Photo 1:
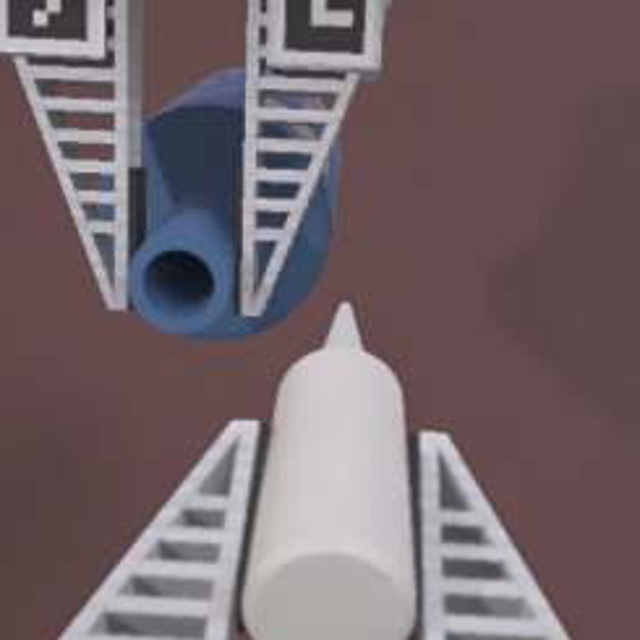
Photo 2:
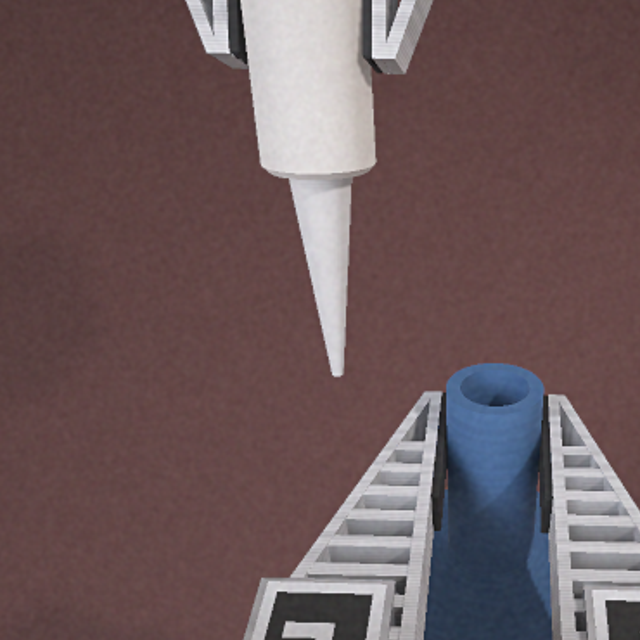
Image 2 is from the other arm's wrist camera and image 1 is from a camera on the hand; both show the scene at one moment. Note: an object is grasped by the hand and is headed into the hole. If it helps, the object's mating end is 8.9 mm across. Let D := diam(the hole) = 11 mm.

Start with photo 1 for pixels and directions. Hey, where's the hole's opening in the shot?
(178, 284)
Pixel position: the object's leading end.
(345, 308)
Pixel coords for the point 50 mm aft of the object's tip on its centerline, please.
(336, 473)
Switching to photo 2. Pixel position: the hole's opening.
(495, 387)
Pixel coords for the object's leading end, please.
(337, 373)
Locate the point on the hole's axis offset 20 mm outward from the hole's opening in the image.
(498, 269)
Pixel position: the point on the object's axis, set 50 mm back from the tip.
(307, 28)
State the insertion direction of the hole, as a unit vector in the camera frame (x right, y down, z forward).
[-0.03, 0.86, 0.52]
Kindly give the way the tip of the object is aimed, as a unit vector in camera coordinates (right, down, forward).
[-0.02, 0.89, 0.45]
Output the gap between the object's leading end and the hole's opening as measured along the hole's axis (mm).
0.2 mm
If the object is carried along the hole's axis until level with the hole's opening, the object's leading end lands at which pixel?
(338, 375)
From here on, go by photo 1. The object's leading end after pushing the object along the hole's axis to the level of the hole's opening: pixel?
(345, 307)
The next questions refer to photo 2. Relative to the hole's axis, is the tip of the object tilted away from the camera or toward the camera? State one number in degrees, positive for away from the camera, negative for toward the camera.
-4
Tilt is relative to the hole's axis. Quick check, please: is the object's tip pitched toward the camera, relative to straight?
Yes
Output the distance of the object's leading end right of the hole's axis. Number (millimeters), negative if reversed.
-24.8
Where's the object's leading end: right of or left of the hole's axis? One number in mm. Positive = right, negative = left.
-24.8
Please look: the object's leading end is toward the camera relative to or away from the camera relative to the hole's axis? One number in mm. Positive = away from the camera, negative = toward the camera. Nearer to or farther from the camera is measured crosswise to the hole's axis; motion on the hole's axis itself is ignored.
5.8
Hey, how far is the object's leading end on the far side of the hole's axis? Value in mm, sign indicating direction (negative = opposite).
5.8
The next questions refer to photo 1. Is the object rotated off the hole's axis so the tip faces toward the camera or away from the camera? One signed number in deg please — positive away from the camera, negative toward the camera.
-4
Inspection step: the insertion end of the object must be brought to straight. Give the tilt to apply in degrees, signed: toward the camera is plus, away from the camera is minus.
-4°
